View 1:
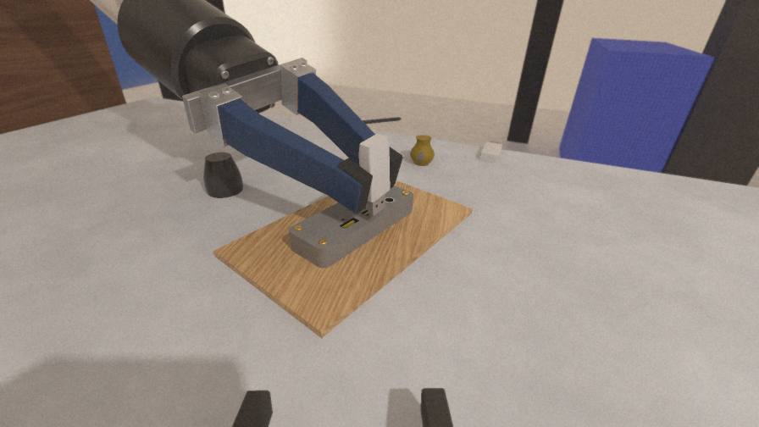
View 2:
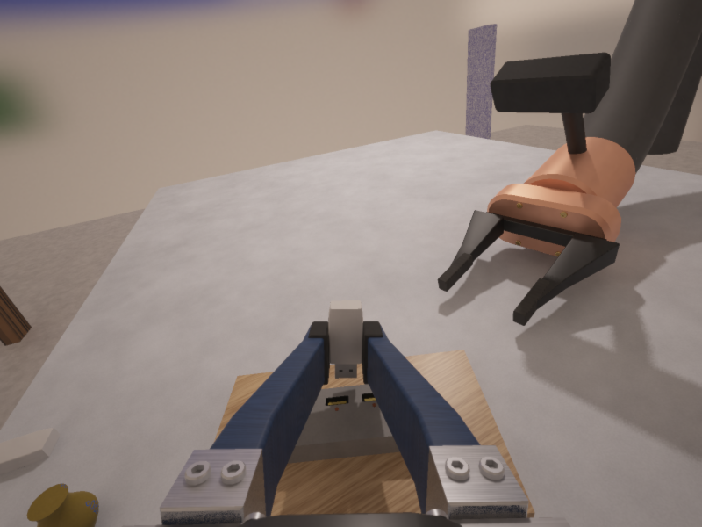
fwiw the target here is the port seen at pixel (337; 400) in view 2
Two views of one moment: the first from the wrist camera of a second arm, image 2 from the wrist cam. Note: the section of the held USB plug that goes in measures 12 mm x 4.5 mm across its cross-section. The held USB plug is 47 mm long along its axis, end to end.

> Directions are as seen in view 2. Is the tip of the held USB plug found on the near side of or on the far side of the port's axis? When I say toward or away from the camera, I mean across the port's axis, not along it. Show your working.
View 2: leading end at (345, 375), port at (337, 400)
View 1: leading end at (376, 210), port at (370, 210)
Let g be the gap along the axis, d the offset away from view 2's camera, and s the offset to the right in view 2
s ≈ 7.6 mm
In view 2 it looks 11.1 mm out along the axis: 0.64 g + 0.77 d - 0.02 s = 11.1
In view 1 it looks 0.6 mm out along the axis: 0.86 g - 0.25 d - 0.44 s = 0.6
Solving: g = 7.1 mm, d = 8.7 mm
Answer: Far side
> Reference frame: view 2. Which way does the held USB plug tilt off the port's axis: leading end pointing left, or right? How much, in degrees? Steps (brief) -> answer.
Leading end at (345, 375)
30 mm back along its center line: (345, 332)
If it were straight, that would be at (337, 334)
The difference has a component of 8.6 px right
At about 1.97 px/mm, that's 8.6 / 1.97 = 4.4 mm
Its upper end leans asin(4.4 / 30) = 8° that way, so its leading end points left
Answer: Left, 8 degrees
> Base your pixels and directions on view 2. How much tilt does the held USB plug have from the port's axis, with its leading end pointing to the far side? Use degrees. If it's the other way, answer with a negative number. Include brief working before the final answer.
Leading end at (345, 375)
30 mm back along its center line: (345, 332)
If it were straight, that would be at (337, 334)
The difference has a component of 0.5 px to the far side
At about 1.3 px/mm, that's 0.5 / 1.3 = 0.4 mm
Its upper end leans asin(0.4 / 30) = 1° that way, so its leading end points to the near side
Answer: -1
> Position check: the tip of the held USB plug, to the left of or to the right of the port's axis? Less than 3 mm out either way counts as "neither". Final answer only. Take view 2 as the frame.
Right
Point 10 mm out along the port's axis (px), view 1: (370, 197)
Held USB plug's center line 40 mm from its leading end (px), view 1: (374, 151)
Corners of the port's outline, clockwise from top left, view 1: (361, 213), (373, 206), (379, 208), (367, 216)
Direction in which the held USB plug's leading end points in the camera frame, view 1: [0.03, 0.78, 0.62]
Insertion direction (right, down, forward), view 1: [-0.03, 0.86, 0.51]
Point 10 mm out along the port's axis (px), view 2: (334, 387)
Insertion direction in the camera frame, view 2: [0.13, 0.87, 0.48]
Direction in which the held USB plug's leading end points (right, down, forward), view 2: [-0.01, 0.89, 0.45]
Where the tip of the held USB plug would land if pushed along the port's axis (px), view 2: (347, 384)
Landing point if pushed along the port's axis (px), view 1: (376, 220)
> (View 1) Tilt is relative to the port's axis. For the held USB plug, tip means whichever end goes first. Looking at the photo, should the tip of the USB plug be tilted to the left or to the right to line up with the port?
To the left.
